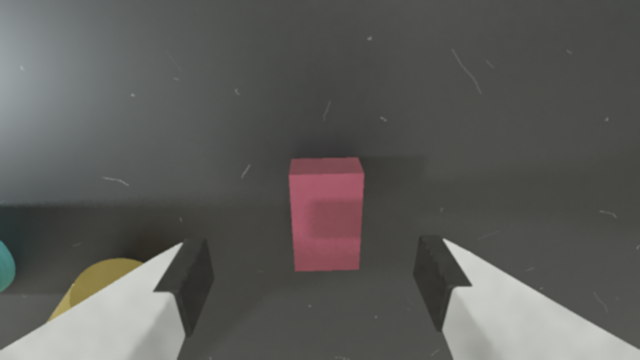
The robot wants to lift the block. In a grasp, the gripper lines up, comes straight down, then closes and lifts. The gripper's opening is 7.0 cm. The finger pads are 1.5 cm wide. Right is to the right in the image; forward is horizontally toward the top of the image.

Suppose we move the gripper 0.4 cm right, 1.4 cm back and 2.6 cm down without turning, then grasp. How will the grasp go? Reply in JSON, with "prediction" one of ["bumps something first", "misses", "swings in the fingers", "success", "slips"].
{"prediction": "success"}

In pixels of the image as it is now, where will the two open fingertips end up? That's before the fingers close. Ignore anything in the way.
(244, 243) and (402, 241)

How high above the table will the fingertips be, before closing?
1.3 cm

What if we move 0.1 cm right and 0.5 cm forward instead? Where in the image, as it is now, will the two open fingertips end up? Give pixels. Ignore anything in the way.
(212, 246) and (420, 243)

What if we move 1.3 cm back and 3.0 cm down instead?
(235, 237) and (391, 234)

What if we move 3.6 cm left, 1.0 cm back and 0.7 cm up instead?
(99, 298) and (311, 294)
